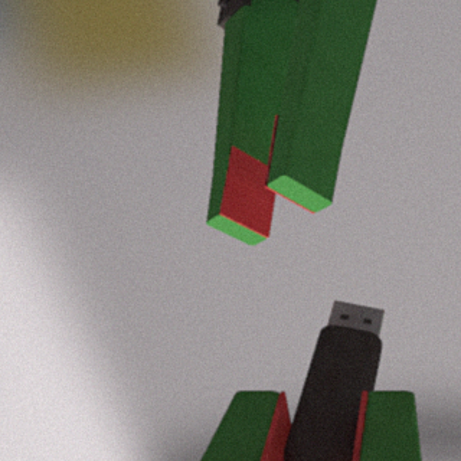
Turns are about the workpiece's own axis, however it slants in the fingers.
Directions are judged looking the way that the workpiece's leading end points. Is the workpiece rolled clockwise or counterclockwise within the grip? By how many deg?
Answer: 11° clockwise
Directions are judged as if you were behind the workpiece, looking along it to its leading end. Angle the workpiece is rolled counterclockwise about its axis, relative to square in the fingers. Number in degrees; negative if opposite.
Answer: -11
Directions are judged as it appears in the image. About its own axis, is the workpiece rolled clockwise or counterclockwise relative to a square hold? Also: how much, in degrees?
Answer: 11° clockwise
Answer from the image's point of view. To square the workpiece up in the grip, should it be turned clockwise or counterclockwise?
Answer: Counterclockwise
